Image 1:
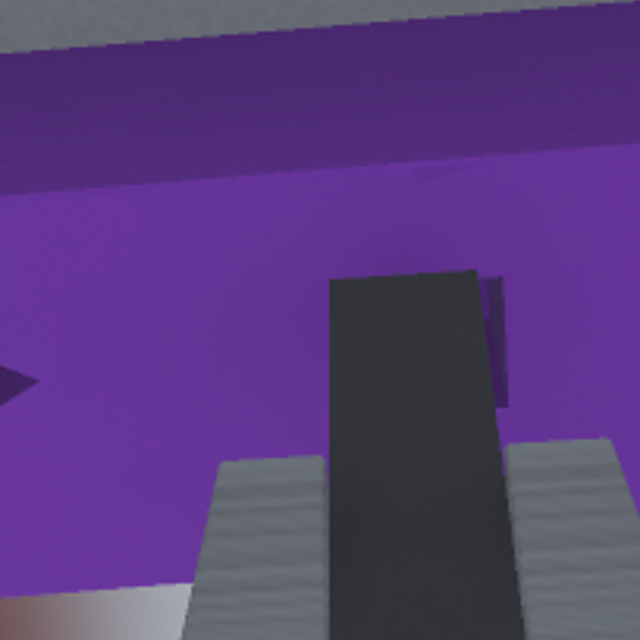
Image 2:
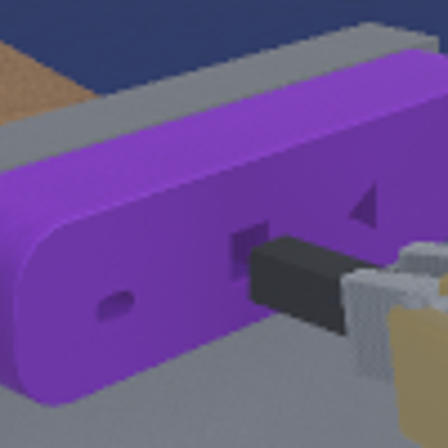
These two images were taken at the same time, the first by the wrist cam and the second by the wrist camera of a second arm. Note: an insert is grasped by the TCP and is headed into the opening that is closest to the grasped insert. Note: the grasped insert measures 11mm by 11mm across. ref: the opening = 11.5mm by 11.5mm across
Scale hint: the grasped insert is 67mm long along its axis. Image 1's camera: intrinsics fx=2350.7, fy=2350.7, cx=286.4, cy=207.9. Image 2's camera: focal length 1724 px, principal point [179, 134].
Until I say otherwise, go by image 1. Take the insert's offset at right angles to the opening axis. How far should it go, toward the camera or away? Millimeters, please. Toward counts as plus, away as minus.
-2.7 mm

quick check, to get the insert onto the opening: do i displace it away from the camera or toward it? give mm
away from the camera, 2.7 mm

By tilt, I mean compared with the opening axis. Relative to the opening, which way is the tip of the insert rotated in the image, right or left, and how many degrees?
Right, 2 degrees

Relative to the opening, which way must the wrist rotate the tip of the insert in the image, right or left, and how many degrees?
Left, 2 degrees

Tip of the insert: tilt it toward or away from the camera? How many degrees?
Toward, 2°

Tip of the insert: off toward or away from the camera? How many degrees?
Away, 2°

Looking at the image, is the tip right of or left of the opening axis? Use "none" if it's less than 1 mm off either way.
Left

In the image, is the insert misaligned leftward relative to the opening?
Yes
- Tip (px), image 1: [407, 340]
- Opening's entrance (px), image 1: [431, 349]
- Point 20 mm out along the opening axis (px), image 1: [455, 491]
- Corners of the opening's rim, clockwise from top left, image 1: [351, 289], [503, 276], [509, 407], [361, 419]
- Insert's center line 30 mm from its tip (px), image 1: [421, 561]
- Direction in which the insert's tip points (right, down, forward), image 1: [0.02, -0.41, 0.91]
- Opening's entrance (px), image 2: [250, 254]
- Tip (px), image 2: [267, 267]
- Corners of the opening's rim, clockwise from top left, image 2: [230, 234], [269, 219], [269, 273], [230, 289]
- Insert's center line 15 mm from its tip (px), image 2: [326, 288]
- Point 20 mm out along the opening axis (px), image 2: [327, 281]
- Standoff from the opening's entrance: 2.9 mm
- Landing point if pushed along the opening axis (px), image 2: [256, 263]
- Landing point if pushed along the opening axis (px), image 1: [404, 321]

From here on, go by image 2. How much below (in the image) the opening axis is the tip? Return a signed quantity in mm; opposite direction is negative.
1.3
